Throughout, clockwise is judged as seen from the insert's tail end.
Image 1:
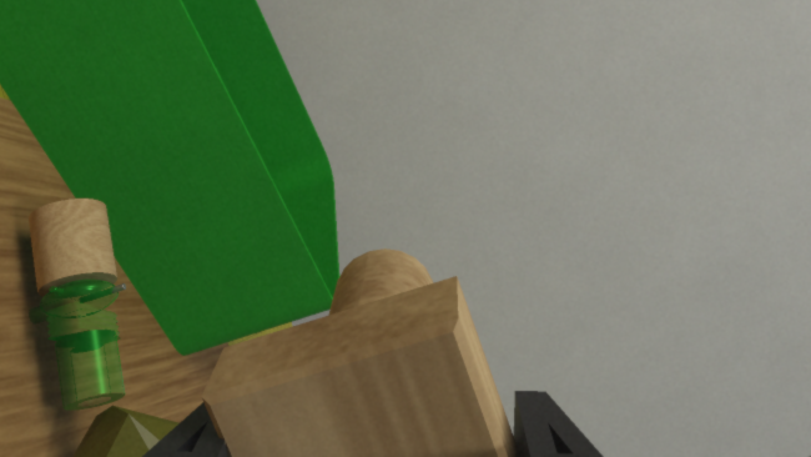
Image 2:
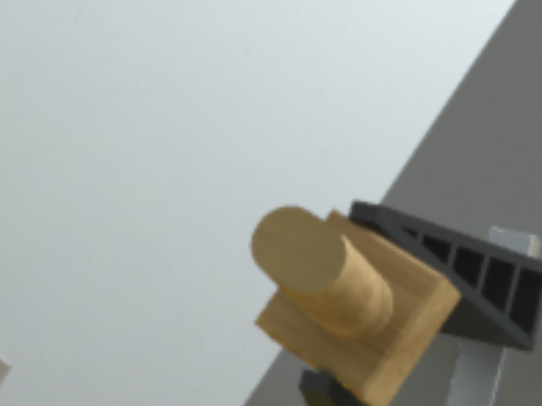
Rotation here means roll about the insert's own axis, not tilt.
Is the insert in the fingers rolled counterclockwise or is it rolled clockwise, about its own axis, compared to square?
Counterclockwise
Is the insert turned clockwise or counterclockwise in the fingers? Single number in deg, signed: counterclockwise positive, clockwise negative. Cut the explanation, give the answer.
19
